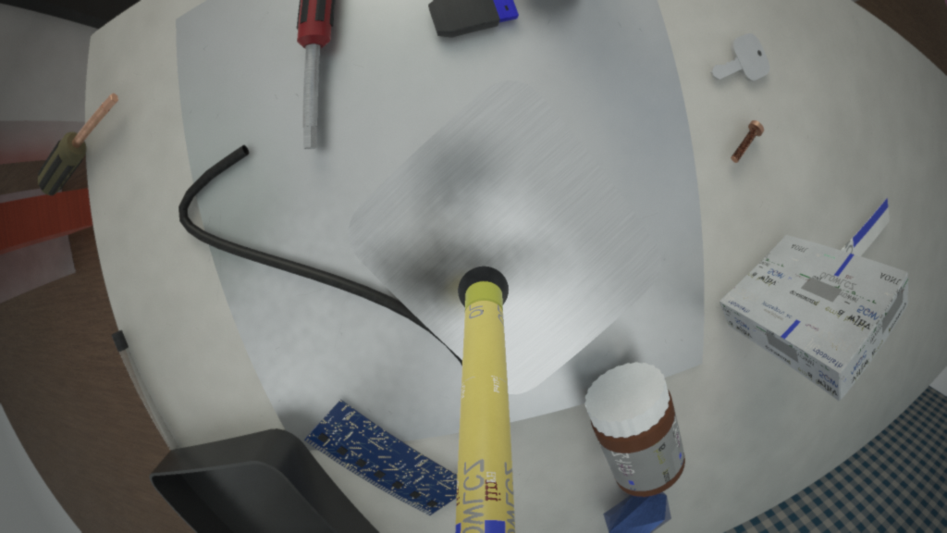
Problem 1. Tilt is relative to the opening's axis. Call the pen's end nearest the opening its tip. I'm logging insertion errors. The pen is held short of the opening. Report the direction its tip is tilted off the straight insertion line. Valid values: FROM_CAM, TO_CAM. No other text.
TO_CAM
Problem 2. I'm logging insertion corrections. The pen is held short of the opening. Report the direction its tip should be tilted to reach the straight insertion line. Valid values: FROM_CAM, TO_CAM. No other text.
FROM_CAM
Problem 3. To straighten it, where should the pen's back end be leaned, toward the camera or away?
It should be leaned toward the camera.
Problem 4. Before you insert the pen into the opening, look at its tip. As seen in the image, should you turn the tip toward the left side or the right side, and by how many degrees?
The left side, 7 degrees
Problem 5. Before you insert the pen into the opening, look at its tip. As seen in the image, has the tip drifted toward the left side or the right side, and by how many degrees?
The right side, 7 degrees
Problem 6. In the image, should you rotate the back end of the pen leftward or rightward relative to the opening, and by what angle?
Rightward, 7°
